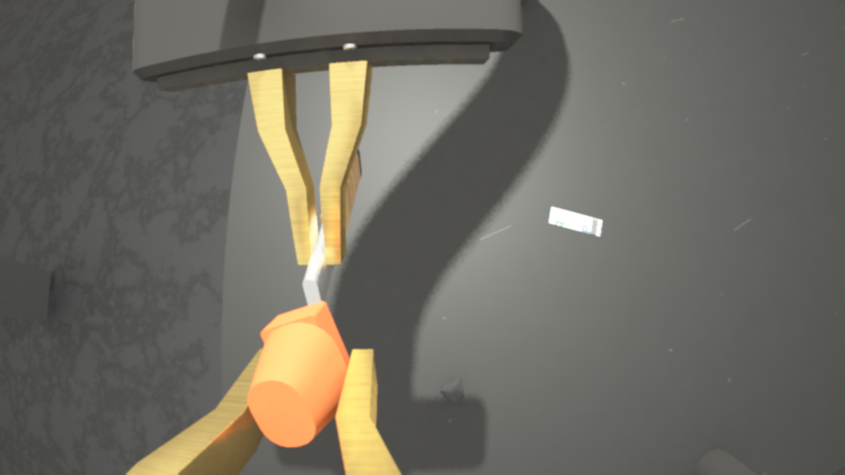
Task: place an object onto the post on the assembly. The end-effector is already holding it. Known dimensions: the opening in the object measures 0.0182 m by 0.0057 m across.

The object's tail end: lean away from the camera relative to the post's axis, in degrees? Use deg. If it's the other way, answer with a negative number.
-25
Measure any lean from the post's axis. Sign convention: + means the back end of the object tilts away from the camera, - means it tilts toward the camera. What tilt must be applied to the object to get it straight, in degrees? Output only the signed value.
+25
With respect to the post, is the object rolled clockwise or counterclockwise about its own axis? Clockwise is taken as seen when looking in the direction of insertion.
Counterclockwise
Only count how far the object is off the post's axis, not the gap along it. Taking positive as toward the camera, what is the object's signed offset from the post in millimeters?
+9 mm
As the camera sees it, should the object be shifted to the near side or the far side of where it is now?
the far side
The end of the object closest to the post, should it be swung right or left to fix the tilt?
It should be swung left.
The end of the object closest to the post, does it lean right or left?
It leans right.
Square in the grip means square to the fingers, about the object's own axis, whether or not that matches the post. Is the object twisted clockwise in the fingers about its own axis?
No
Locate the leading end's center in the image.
[319, 352]
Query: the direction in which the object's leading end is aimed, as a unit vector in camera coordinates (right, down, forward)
[0.01, -0.14, 0.99]
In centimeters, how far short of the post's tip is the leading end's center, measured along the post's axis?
3.1 cm
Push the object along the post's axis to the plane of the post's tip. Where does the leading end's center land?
[333, 284]
